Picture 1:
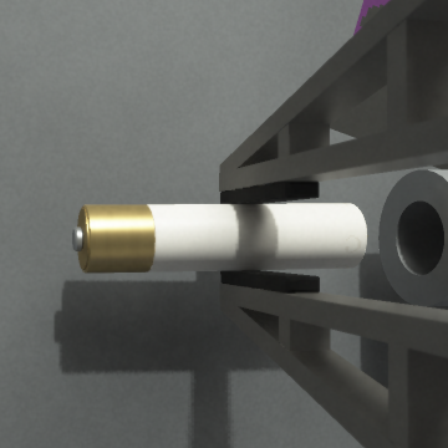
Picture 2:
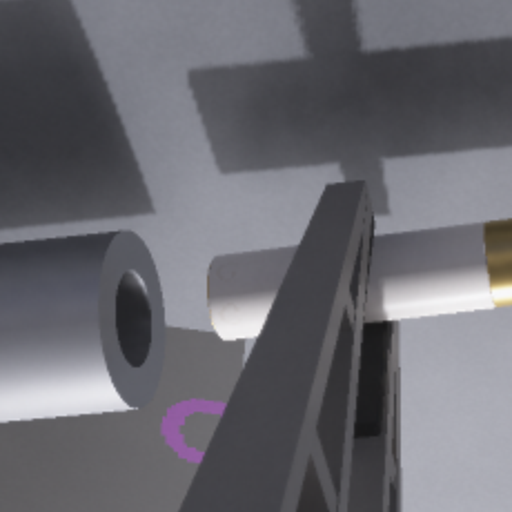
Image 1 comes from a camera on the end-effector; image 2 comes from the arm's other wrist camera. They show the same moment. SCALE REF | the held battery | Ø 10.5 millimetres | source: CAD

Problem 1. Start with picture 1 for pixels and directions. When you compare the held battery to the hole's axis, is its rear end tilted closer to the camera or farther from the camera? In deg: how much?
farther, 1 degree
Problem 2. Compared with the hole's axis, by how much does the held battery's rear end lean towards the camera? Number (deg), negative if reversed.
-1
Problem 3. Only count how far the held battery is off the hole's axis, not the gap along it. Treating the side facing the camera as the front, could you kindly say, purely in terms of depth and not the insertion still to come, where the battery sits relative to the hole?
Behind it
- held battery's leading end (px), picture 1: [351, 235]
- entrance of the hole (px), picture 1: [419, 238]
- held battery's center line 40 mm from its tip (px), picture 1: [107, 238]
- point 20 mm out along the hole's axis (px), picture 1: [301, 238]
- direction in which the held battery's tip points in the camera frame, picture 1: [0.99, -0.01, 0.13]
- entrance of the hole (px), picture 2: [134, 318]
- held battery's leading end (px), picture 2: [218, 297]
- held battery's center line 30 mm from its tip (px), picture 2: [458, 268]
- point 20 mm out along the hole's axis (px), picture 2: [294, 302]
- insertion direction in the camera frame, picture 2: [-0.99, 0.11, 0.08]
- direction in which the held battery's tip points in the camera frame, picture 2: [-0.99, 0.13, 0.07]
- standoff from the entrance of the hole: 10 mm
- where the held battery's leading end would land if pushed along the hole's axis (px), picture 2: [140, 305]
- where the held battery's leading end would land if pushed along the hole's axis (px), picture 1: [407, 235]
